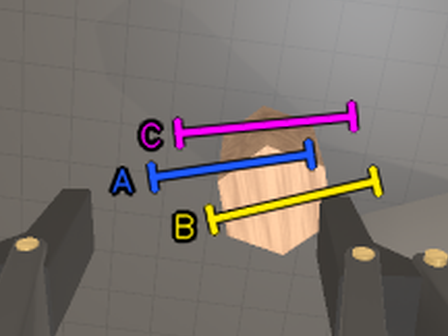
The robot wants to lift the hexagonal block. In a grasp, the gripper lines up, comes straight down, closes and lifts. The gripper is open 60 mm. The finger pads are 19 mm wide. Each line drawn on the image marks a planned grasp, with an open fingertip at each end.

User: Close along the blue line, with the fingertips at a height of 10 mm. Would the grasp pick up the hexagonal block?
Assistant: No.
